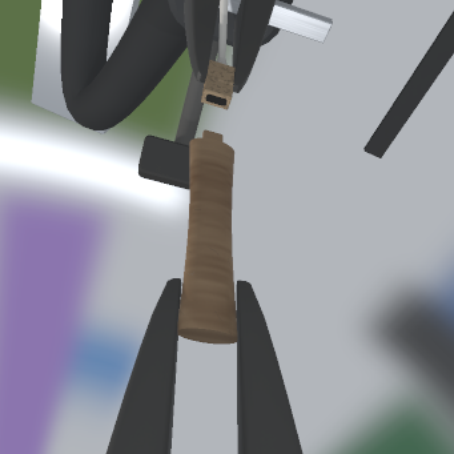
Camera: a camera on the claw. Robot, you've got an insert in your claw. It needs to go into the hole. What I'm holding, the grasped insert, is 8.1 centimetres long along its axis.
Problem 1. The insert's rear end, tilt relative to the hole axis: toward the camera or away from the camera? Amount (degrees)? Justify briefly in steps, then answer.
Leading end at [212, 134]
50 mm back along its center line: [209, 242]
If it were straight, that would be at [199, 239]
The difference has a component of 1.8 px away from the camera
At about 2.15 px/mm, that's 1.8 / 2.15 = 0.8 mm
Its rear end leans asin(0.8 / 50) = 1° that way, so its leading end points toward the camera
Answer: Away, 1 degree

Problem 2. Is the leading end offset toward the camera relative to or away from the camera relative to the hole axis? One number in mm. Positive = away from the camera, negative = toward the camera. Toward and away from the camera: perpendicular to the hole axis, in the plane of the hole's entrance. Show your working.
Leading end at [212, 134], hole at [216, 100]
Gap along the axis ≈ 24.0 mm
Pushed straight in, it lands at [217, 96]
Its miss has a component of 3.5 px toward the camera
Scale that way ≈ 2.28 px/mm
Offset = 3.5 / 2.28 = 1.5 mm
Answer: -1.5

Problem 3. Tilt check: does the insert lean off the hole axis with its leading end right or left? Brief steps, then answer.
Leading end at [212, 134]
50 mm back along its center line: [209, 242]
If it were straight, that would be at [199, 239]
The difference has a component of 10.9 px right
At about 3.36 px/mm, that's 10.9 / 3.36 = 3.2 mm
Its rear end leans asin(3.2 / 50) = 4° that way, so its leading end points left
Answer: Left

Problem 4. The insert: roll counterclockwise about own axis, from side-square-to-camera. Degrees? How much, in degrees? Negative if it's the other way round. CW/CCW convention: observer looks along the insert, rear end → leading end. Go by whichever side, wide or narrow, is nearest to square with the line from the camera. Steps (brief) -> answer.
Across its leading end, its midline runs from [202, 131] to [222, 137]
Square to the camera, that would run from [202, 134] to [223, 134]
So it's rolled about 17° clockwise
Answer: -17

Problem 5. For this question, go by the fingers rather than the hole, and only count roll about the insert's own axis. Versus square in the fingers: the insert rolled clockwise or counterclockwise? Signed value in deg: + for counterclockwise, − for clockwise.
-16
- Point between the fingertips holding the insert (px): [209, 282]
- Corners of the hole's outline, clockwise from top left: [207, 93], [228, 99], [225, 106], [205, 100]
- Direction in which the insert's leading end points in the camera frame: [0.03, -0.82, 0.57]
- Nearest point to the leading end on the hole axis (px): [211, 137]
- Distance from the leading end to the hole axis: 1.6 mm
